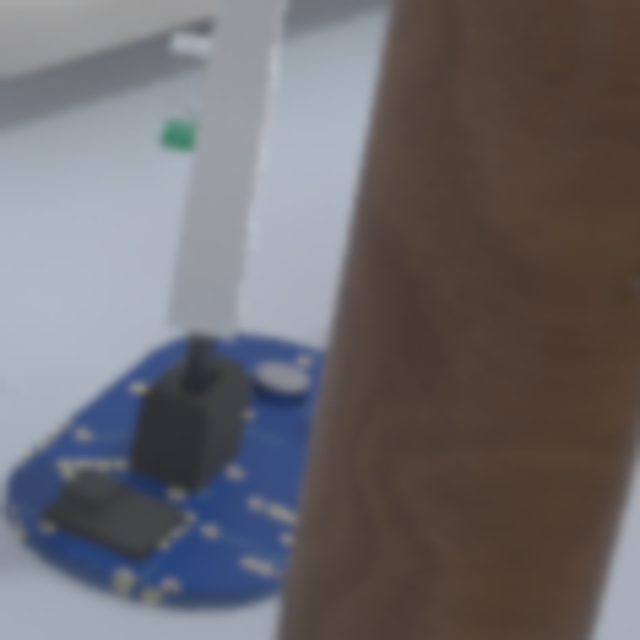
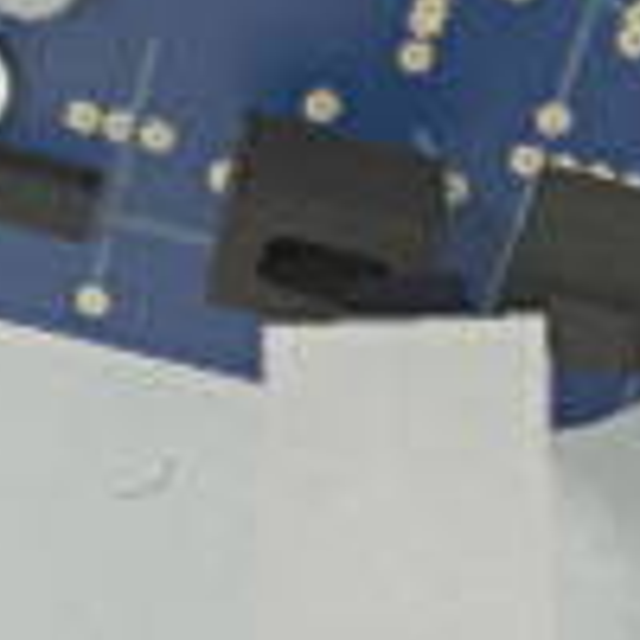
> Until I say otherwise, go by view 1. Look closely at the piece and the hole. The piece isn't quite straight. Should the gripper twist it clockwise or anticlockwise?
clockwise

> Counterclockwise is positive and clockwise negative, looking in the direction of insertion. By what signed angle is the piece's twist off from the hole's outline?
+18.4°

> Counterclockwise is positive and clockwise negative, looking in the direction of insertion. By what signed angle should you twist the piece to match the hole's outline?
-18.4°

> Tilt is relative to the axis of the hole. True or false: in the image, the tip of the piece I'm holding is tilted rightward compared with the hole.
True

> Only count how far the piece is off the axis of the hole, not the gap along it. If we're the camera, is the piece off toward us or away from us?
toward us

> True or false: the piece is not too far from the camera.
True
